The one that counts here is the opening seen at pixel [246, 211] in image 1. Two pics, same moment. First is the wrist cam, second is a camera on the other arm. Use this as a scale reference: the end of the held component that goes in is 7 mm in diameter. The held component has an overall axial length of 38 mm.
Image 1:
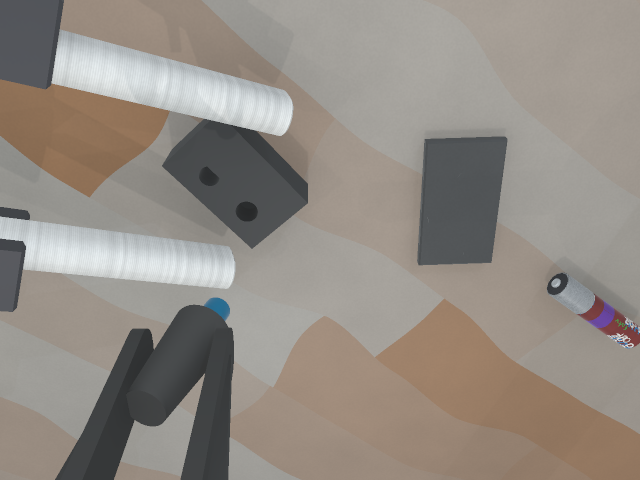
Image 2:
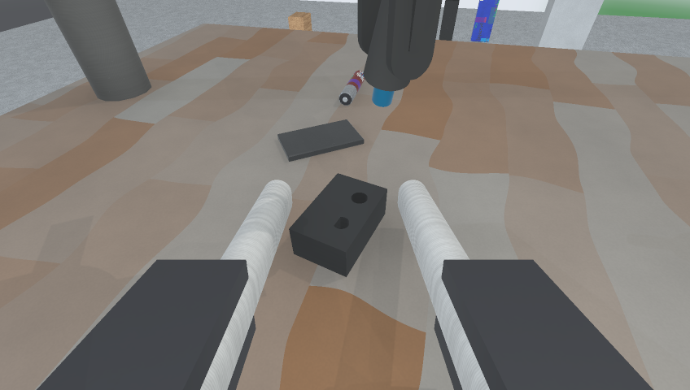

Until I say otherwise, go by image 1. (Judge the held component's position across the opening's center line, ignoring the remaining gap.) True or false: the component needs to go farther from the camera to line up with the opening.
False

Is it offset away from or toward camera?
Away

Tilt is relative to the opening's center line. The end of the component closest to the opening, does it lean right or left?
It leans right.

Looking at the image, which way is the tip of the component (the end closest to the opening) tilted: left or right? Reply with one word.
right

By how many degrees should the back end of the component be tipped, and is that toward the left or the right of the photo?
15°, toward the right.

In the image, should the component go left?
No

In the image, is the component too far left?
Yes
